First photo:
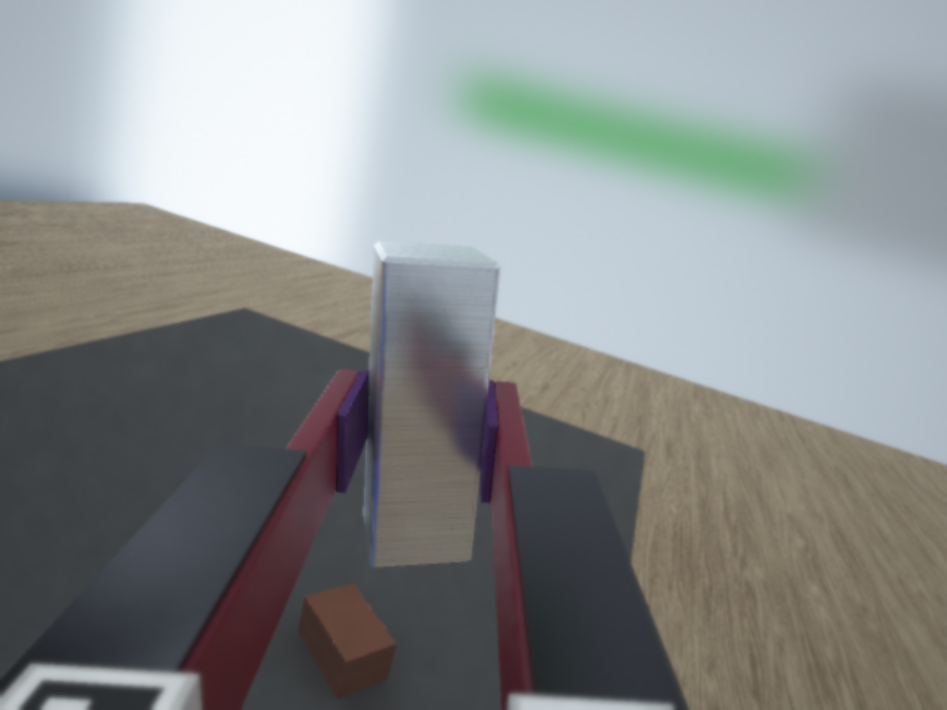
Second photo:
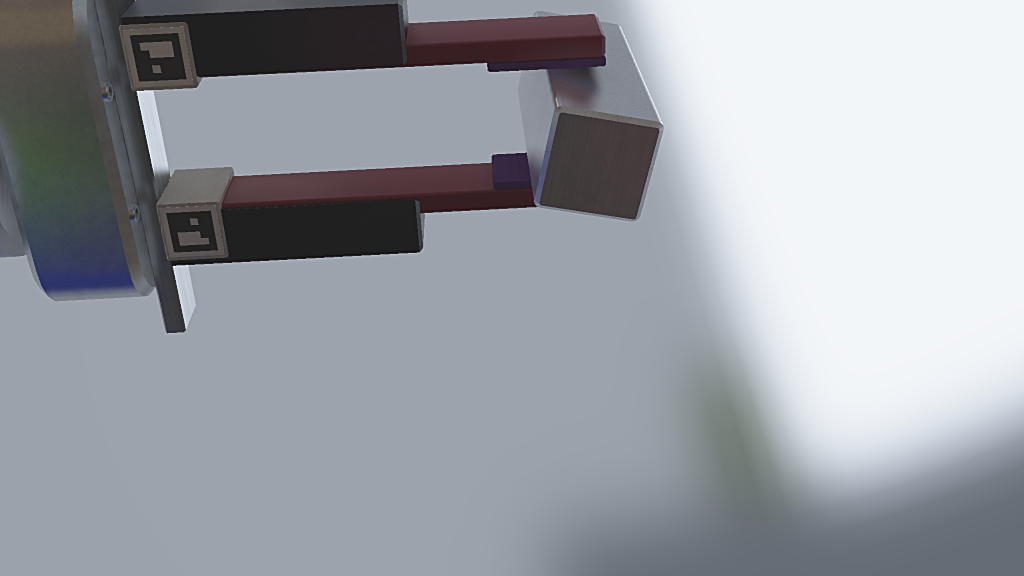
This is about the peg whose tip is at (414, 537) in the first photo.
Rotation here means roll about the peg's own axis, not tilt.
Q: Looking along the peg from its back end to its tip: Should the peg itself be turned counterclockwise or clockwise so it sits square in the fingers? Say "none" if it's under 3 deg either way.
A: Clockwise
